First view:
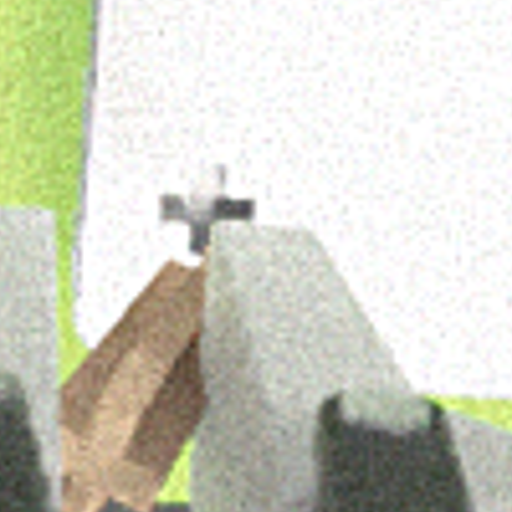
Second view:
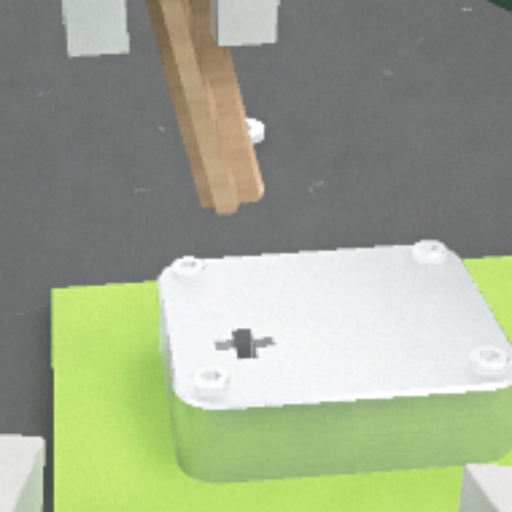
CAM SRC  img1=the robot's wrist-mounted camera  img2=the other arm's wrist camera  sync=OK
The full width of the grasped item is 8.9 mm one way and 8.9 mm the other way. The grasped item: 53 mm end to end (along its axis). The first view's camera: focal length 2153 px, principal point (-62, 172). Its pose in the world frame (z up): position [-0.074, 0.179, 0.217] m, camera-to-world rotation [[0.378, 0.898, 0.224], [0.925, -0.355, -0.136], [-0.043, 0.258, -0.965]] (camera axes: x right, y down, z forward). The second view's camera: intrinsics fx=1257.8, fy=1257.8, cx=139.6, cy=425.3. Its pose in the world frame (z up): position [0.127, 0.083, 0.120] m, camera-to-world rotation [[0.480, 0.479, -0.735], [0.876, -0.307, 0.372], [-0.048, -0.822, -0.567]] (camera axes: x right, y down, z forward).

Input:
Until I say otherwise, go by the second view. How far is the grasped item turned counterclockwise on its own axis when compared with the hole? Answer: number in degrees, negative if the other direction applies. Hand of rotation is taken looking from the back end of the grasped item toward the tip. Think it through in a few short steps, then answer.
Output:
Across its tip, its midline runs from (208, 206) to (259, 198)
Matched to the hole, that would run from (208, 210) to (259, 195)
So it's rolled about 19° clockwise
Answer: -19
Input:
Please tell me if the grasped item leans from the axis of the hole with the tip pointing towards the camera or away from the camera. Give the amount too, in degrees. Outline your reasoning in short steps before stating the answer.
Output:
If it were straight, the grasped item would be seen about 65° from end-on
It's seen about 69° from end-on
Its back end leans 69 - 65 = 4° away from the camera, so its tip points towards the camera
Answer: 4 degrees towards
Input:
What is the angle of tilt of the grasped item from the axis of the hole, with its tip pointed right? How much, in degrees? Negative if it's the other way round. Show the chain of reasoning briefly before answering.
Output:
Tip at (233, 202)
20 mm back along its center line: (199, 69)
If it were straight, that would be at (232, 66)
The difference has a component of 34.1 px left
At about 7.36 px/mm, that's 34.1 / 7.36 = 4.6 mm
Its back end leans asin(4.6 / 20) = 13° that way, so its tip points right
Answer: +13
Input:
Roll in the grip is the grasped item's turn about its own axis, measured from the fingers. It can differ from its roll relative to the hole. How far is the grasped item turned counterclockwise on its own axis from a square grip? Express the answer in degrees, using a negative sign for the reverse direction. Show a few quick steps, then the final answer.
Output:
Across its tip, its midline runs from (208, 206) to (259, 198)
Square in the fingers, that would run from (208, 210) to (259, 195)
So it's rolled about 20° clockwise
Answer: -20
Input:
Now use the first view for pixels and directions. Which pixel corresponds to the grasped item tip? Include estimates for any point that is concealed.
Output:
(210, 288)
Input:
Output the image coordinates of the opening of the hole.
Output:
(207, 210)
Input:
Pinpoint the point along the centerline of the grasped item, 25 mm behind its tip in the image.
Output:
(162, 360)
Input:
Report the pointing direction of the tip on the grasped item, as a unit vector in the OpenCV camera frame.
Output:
[0.26, -0.16, 0.95]
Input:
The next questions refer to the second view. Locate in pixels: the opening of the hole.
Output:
(244, 342)
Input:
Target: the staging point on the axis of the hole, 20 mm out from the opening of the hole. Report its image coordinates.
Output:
(244, 224)
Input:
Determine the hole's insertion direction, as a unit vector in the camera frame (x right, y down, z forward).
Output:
[0.05, 0.82, 0.57]
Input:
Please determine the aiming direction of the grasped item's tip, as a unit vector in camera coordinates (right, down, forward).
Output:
[0.27, 0.83, 0.49]
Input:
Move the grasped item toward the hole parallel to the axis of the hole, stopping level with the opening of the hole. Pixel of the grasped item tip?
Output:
(234, 343)
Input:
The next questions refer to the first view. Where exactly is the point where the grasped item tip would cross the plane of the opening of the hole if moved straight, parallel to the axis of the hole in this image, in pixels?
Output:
(190, 211)
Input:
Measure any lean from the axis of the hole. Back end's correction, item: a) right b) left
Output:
a
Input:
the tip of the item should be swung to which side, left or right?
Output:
left
